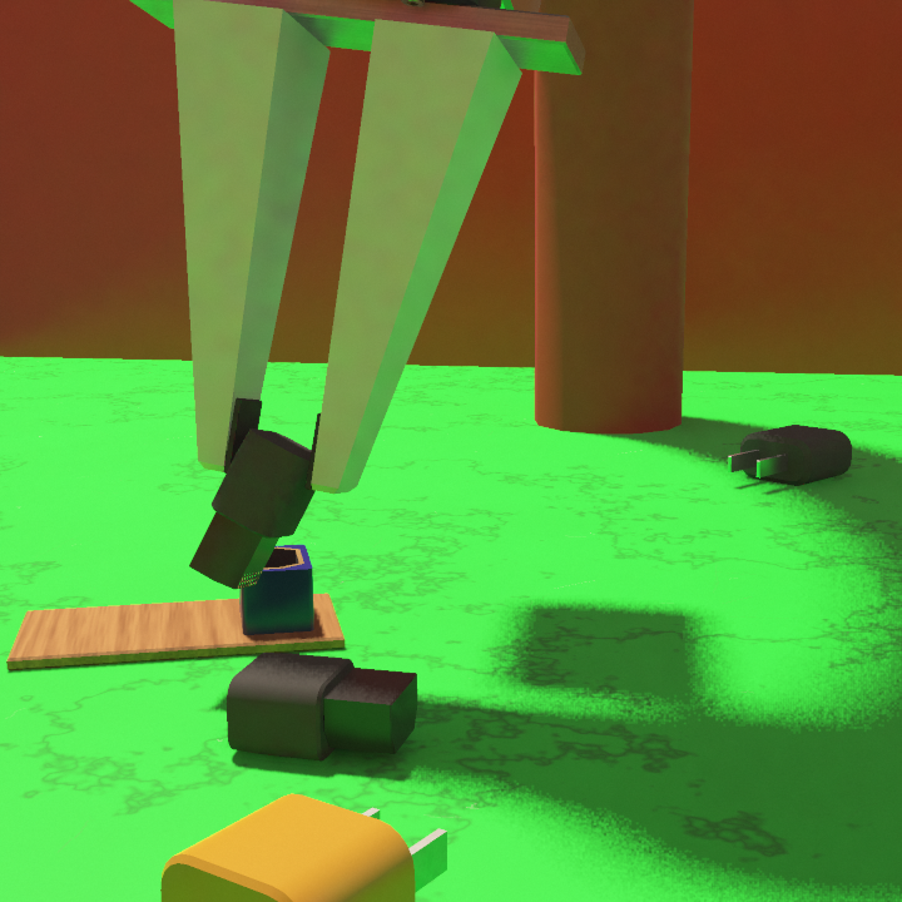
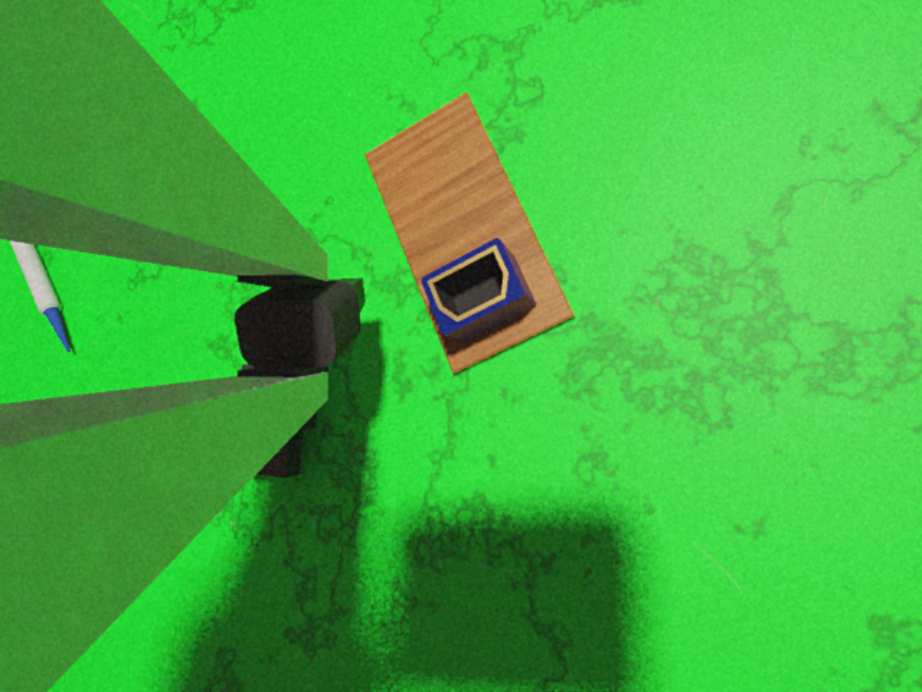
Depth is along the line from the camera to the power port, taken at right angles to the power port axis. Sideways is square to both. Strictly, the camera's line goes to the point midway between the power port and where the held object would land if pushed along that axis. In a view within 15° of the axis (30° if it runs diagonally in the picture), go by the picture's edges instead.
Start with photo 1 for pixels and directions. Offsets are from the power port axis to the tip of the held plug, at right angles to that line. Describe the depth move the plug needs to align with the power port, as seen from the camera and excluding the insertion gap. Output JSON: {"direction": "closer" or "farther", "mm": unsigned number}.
{"direction": "farther", "mm": 36}

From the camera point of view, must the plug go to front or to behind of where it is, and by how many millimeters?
To behind, 36 mm

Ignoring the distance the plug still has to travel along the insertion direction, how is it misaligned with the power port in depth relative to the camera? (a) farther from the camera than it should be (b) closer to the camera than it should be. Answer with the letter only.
b

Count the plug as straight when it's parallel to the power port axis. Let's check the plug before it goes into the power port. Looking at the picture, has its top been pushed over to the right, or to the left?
Right

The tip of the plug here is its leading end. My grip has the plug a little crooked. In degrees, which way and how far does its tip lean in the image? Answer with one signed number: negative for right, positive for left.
28°

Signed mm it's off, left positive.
12 mm

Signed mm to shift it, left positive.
-12 mm

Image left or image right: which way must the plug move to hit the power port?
Image right

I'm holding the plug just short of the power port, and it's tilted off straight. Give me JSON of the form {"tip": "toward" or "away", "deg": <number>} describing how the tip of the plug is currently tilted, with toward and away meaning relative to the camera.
{"tip": "toward", "deg": 2}

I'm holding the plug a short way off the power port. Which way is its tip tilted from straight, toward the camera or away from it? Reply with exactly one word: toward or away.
toward
